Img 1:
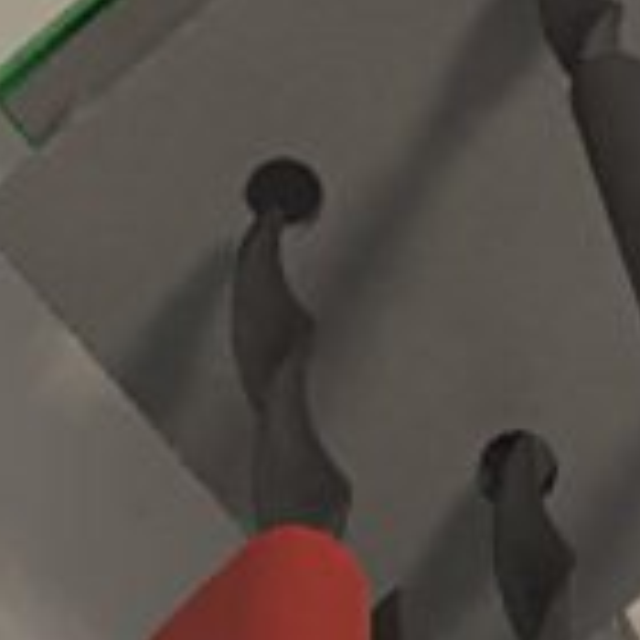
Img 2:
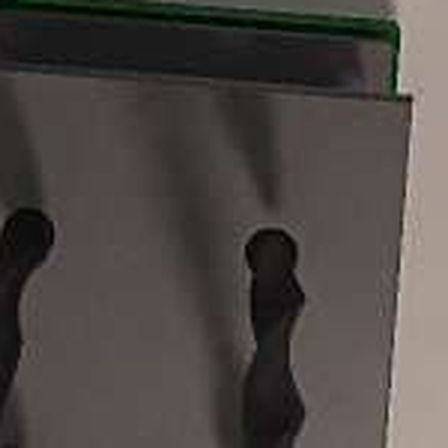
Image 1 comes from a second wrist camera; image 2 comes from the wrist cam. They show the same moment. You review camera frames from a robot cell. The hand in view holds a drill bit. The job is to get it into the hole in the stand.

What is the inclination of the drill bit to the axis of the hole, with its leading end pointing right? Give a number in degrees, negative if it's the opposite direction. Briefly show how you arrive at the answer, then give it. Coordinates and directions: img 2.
Leading end at (279, 261)
20 mm back along its center line: (274, 407)
If it were straight, that would be at (288, 390)
The difference has a component of 15.7 px left
At about 11.13 px/mm, that's 15.7 / 11.13 = 1.4 mm
Its rear end leans asin(1.4 / 20) = 4° that way, so its leading end points right
Final answer: +4
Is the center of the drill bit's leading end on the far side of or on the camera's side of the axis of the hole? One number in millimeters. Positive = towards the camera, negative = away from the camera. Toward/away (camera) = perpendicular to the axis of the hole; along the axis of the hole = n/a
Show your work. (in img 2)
Img 2: leading end at (279, 261), hole at (271, 254)
Img 1: leading end at (260, 243), hole at (283, 198)
Let g be the gap along the axis, d the offset away from img 2's camera, and s the offset to the right in img 2
s ≈ 0.8 mm
In img 2 it looks 0.7 mm out along the axis: 0.5 g + 0.86 d = 0.7
In img 1 it looks 2.8 mm out along the axis: 0.51 g - 0.63 d - 0.58 s = 2.8
Solving: g = 4.3 mm, d = -1.7 mm
Final answer: +1.7
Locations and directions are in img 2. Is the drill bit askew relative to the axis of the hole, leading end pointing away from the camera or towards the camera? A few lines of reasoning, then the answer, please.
Leading end at (279, 261)
20 mm back along its center line: (274, 407)
If it were straight, that would be at (288, 390)
The difference has a component of 17.0 px away from the camera
At about 10.94 px/mm, that's 17.0 / 10.94 = 1.6 mm
Its rear end leans asin(1.6 / 20) = 5° that way, so its leading end points towards the camera
Final answer: Towards
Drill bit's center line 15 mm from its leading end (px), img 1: (283, 384)
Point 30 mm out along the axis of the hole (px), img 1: (288, 506)
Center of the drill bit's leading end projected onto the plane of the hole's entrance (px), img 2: (277, 238)
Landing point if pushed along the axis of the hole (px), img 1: (260, 208)
